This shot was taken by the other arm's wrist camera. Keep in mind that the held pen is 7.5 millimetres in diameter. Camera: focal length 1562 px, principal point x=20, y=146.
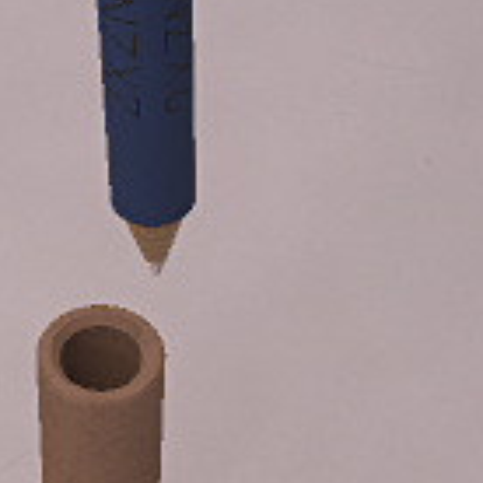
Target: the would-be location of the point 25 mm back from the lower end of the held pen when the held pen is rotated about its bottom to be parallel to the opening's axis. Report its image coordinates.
x=163, y=70
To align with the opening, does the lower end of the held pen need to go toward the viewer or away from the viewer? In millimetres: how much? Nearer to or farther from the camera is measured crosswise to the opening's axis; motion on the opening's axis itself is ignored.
0 mm
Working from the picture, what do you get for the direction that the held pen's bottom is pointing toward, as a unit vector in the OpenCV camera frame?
[0.09, 0.74, 0.67]
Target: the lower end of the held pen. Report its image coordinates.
x=156, y=272
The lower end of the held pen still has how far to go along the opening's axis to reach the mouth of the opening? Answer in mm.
11 mm
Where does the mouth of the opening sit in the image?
x=100, y=352
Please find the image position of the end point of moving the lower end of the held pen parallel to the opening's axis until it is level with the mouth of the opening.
x=153, y=350
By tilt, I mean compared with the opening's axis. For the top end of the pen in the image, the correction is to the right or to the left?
right
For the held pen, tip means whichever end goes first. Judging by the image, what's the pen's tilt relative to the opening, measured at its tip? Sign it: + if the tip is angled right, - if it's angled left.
3°
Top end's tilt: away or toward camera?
away
